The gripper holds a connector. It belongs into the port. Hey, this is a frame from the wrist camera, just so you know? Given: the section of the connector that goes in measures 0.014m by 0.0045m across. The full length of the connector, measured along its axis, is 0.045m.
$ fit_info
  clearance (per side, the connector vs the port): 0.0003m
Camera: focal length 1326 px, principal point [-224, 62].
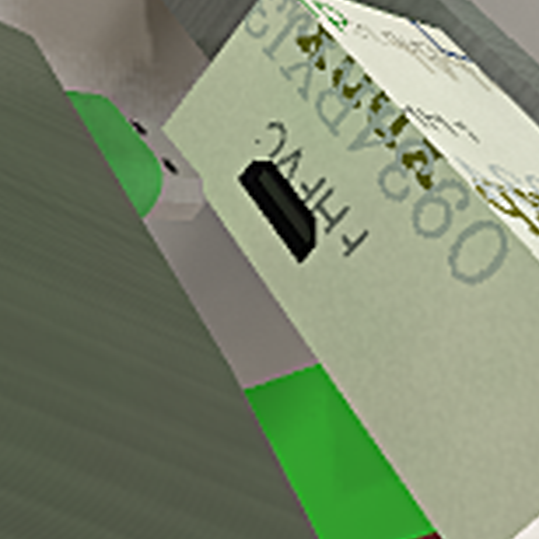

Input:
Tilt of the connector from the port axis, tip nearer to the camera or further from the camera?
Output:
further

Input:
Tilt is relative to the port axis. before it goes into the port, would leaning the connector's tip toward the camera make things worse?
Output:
no

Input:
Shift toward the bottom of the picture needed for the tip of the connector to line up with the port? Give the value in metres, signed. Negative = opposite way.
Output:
0.0018

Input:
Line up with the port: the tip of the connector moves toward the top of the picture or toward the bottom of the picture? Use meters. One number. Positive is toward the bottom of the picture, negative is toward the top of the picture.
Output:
0.0018

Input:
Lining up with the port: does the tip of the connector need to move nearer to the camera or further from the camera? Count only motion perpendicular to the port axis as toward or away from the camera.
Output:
nearer

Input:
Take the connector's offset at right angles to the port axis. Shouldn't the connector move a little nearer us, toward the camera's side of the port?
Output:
Yes

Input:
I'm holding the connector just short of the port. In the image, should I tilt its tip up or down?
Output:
Down

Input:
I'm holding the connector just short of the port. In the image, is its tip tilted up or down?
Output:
Up

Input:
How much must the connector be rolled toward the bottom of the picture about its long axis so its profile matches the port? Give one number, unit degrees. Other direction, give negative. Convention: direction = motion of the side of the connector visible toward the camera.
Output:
-1

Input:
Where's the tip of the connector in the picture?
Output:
[168, 163]

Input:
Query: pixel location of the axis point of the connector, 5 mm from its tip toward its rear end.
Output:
[138, 161]

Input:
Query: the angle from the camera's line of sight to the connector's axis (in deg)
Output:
40

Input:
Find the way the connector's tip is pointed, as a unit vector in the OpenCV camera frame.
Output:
[0.84, 0.10, 0.54]

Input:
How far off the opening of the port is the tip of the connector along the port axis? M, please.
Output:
0.0157 m

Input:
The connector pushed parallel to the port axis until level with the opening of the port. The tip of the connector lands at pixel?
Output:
[266, 186]

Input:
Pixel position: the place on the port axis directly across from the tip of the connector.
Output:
[181, 182]
